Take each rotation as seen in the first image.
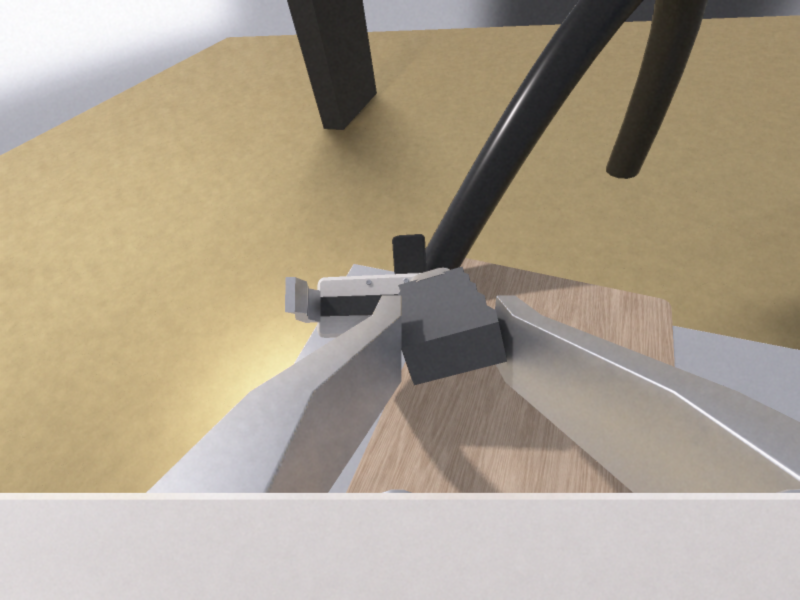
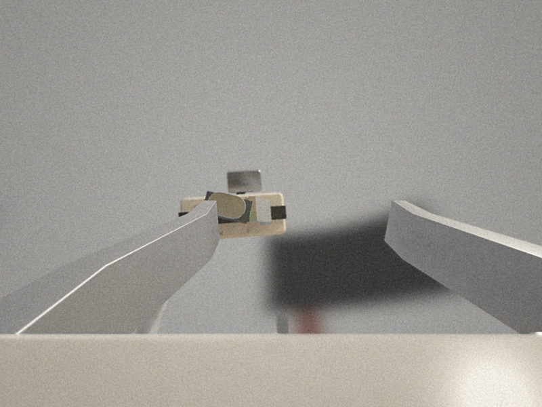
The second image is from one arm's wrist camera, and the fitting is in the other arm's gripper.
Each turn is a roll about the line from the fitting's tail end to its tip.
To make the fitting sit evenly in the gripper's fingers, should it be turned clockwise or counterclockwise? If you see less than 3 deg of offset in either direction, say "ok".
Clockwise
